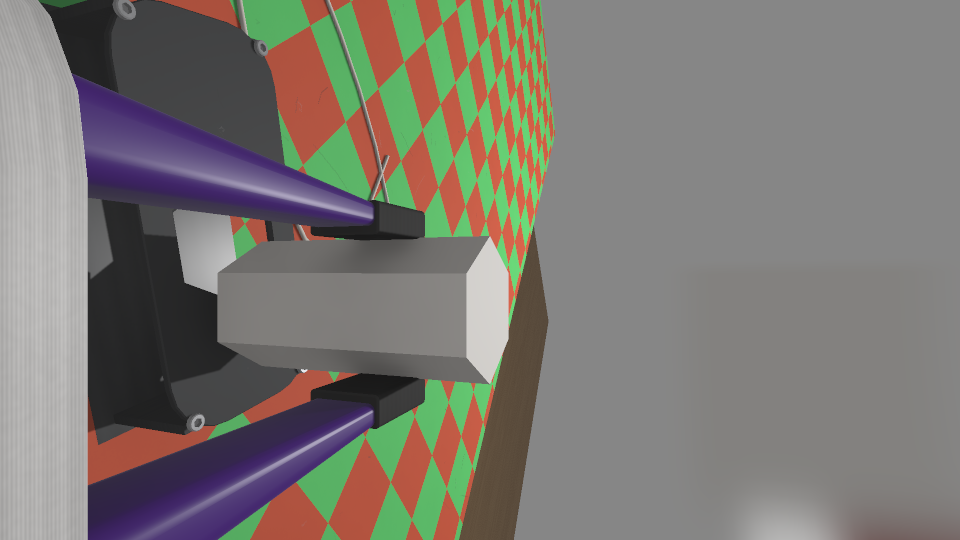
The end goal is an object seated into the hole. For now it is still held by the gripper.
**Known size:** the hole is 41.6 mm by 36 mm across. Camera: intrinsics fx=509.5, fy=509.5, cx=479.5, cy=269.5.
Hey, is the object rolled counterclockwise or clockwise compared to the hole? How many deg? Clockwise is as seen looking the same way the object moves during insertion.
11 degrees clockwise
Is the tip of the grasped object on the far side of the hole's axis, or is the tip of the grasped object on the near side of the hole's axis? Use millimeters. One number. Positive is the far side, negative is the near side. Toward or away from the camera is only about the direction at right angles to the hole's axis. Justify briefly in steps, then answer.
Tip at [262, 303], hole at [230, 240]
Gap along the axis ≈ 8.4 mm
Pushed straight in, it lands at [242, 303]
Its miss has a component of 12.4 px to the far side
Scale that way ≈ 2.45 px/mm
Offset = 12.4 / 2.45 = 5.1 mm
So: 5.1
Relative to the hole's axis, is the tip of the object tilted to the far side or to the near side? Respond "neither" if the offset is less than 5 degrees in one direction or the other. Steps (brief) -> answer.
If it were straight, the object would be seen about 46° from end-on
It's seen about 47° from end-on
Its rear end leans 47 - 46 = 1° to the far side, so its tip points to the near side
So: neither
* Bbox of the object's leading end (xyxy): [217, 245, 298, 363]
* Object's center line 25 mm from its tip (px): [325, 305]
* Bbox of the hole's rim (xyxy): [176, 179, 274, 299]
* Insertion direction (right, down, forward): [-0.93, 0.00, 0.36]
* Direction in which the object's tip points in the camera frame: [-0.94, 0.00, 0.34]
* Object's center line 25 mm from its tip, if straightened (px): [324, 305]
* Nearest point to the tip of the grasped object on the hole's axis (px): [250, 239]
